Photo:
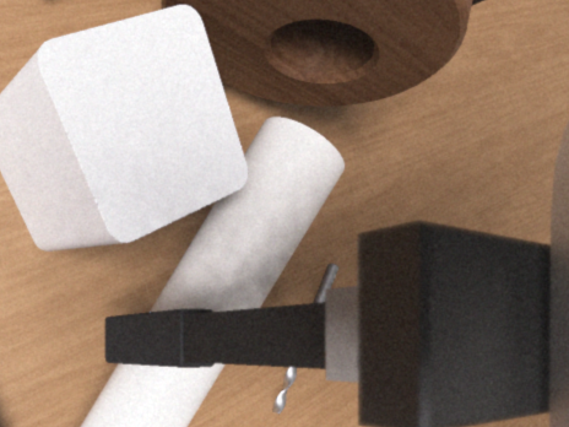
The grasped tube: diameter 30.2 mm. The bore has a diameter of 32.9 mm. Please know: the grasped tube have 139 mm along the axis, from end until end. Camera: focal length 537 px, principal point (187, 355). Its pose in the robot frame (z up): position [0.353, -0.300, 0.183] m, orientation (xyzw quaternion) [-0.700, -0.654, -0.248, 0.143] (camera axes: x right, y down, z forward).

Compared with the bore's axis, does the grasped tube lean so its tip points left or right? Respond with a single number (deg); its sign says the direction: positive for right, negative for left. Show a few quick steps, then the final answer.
Tip at (302, 147)
50 mm back along its center line: (222, 280)
If it were straight, that would be at (274, 300)
The difference has a component of 54.0 px left
At about 3.06 px/mm, that's 54.0 / 3.06 = 17.6 mm
Its tail end leans asin(17.6 / 50) = 21° that way, so its tip points right
Final answer: 21

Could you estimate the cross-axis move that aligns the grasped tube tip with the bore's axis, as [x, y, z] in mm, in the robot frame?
[0.0, -0.2, 0.0]

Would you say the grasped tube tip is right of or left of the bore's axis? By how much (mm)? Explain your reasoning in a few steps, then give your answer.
Tip at (302, 147), bore at (320, 54)
Gap along the axis ≈ 30.1 mm
Pushed straight in, it lands at (320, 54)
Its miss has a component of 0.4 px right
Scale that way ≈ 3.14 px/mm
Offset = 0.4 / 3.14 = 0.1 mm
Final answer: 0.1 mm right

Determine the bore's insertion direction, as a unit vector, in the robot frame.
[-0.97, 0.24, 0.00]

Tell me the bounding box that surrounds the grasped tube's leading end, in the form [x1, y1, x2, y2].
[262, 117, 344, 175]

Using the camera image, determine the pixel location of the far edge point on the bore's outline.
(315, 80)

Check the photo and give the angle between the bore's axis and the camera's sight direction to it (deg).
61

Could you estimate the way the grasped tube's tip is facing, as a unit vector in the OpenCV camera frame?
[0.52, -0.85, -0.04]
